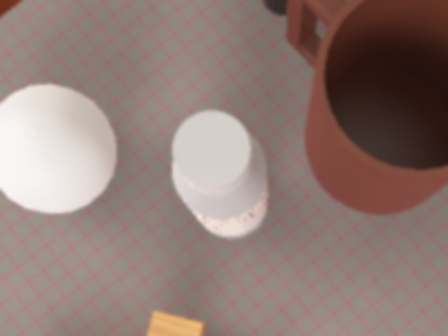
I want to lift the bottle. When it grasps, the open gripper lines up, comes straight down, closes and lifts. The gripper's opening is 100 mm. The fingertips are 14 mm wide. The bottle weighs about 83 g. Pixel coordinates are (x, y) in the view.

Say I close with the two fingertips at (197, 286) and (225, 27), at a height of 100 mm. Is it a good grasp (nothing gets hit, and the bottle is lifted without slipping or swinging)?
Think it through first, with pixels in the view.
Way in: clear.
The fingers overlap it by 15 mm from their tips.
Width at the pads: 27 mm
Once gripped, the pads press on it head-on.
Weight: about 83 g
Center of mass: (224, 183), 2 mm horizontally from the middle of where it's gripped
The pads can hold that.
Answer: Yes.
